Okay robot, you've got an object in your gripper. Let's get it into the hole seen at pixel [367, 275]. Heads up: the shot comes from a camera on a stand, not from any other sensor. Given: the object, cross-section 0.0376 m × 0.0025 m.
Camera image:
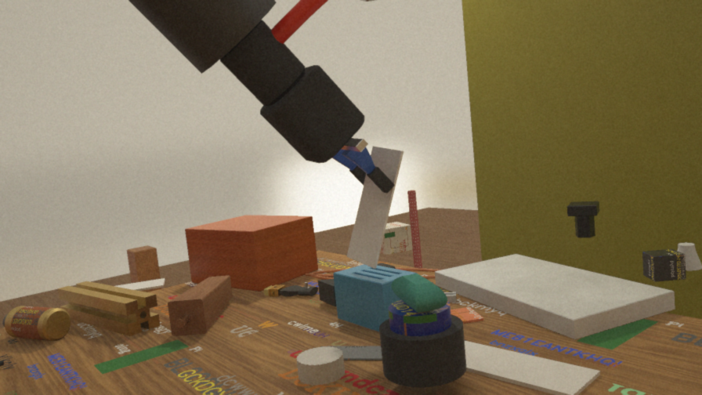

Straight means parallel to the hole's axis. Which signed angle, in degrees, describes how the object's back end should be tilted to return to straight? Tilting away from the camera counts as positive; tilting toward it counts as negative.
-4°
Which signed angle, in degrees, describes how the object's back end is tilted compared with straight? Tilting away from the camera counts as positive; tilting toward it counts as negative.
+4°
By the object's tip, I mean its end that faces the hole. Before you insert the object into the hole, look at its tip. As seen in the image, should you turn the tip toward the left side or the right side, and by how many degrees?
The right side, 19 degrees
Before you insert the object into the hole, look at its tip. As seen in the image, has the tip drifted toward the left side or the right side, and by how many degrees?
The left side, 19 degrees
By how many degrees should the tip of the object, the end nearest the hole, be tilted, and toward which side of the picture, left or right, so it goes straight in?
19° to the right
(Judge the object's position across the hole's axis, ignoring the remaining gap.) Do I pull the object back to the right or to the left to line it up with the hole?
right
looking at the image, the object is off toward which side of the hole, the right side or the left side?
the left side
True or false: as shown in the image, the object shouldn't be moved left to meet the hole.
True
